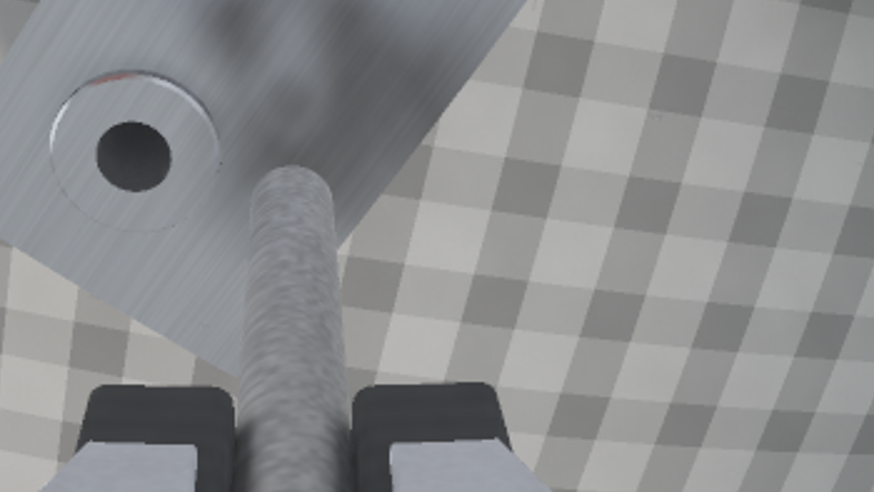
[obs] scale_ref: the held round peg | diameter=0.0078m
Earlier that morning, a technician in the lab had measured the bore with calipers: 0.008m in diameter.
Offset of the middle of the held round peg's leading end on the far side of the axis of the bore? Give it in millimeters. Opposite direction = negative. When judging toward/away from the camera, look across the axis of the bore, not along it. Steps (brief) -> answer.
Leading end at [291, 198], bore at [133, 157]
Gap along the axis ≈ 10.4 mm
Pushed straight in, it lands at [291, 156]
Its miss has a component of 24.9 px nearer to the camera
Scale that way ≈ 8.84 px/mm
Offset = 24.9 / 8.84 = 2.8 mm
So: -2.8

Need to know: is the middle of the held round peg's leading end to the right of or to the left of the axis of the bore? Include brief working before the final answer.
Leading end at [291, 198], bore at [133, 157]
Gap along the axis ≈ 10.4 mm
Pushed straight in, it lands at [291, 156]
Its miss has a component of 156.1 px to the right
Scale that way ≈ 9.65 px/mm
Offset = 156.1 / 9.65 = 16.2 mm
So: Right

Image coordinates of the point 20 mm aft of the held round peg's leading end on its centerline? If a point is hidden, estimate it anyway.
[292, 301]

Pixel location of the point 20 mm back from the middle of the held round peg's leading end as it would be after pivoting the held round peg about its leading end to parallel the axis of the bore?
[292, 301]
